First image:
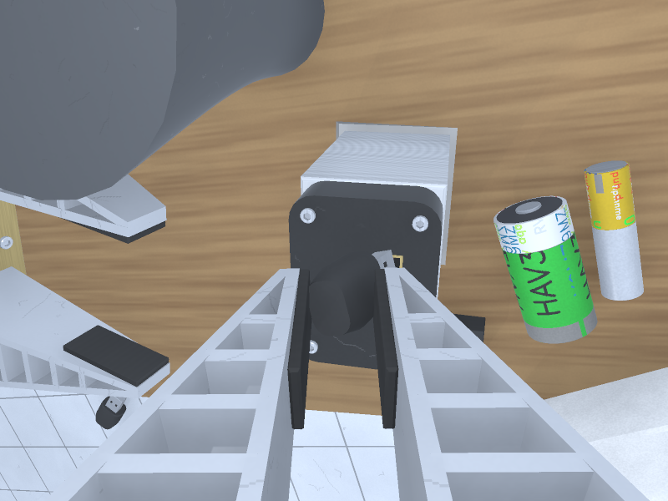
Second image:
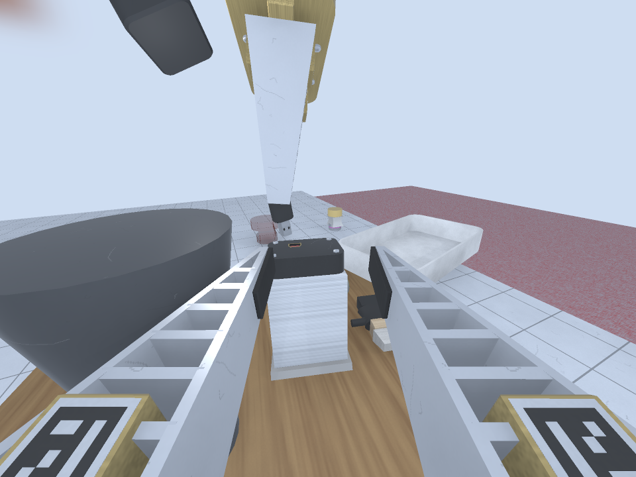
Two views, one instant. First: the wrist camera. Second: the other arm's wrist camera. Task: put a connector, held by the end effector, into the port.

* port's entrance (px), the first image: [385, 270]
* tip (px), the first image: [381, 267]
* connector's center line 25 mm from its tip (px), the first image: [338, 300]
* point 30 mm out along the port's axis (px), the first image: [368, 330]
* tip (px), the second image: [286, 233]
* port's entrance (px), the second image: [294, 245]
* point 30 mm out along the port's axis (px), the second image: [292, 204]
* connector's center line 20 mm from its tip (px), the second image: [280, 208]
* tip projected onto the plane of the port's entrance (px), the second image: [287, 245]
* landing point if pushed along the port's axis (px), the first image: [386, 252]
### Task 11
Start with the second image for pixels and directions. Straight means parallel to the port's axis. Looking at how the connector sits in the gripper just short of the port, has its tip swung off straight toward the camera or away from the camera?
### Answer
Its tip has swung 14° away from the camera.
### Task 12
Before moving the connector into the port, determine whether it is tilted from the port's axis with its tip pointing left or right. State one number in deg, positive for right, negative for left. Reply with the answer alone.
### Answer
7
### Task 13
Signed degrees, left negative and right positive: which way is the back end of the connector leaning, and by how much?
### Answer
-7°
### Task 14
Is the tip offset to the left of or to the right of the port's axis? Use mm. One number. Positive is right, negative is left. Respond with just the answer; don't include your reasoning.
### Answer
-5.5
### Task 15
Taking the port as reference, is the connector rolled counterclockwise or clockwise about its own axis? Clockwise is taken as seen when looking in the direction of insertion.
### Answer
counterclockwise
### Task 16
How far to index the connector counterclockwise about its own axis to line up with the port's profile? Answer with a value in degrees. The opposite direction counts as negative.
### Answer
-18
